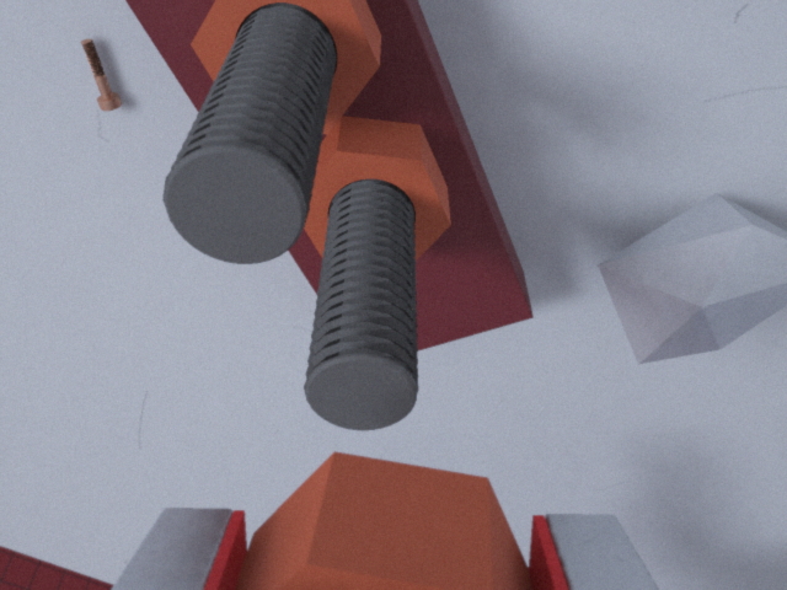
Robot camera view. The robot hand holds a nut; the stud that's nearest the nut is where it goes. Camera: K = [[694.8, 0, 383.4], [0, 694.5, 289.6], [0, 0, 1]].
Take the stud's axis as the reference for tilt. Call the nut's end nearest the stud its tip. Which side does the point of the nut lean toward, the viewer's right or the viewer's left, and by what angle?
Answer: The viewer's right, 5.2°

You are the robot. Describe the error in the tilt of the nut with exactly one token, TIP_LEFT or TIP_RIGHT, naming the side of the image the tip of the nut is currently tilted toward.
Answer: TIP_RIGHT

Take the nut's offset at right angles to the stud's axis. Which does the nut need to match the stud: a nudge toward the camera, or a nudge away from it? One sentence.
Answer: It needs a nudge away from the camera.

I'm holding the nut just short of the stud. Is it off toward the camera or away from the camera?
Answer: It's off toward the camera.

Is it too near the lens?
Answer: Yes

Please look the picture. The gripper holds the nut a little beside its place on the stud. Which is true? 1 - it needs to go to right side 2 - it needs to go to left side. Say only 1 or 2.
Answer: 2

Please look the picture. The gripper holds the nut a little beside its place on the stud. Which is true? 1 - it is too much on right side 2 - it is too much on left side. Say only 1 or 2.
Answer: 1

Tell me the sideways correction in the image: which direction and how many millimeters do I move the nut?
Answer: Left, 5.6 mm

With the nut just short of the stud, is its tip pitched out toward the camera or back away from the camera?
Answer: Back away from the camera

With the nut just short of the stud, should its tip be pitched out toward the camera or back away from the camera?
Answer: Out toward the camera

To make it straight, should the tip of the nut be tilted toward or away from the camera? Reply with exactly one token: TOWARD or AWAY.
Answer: TOWARD
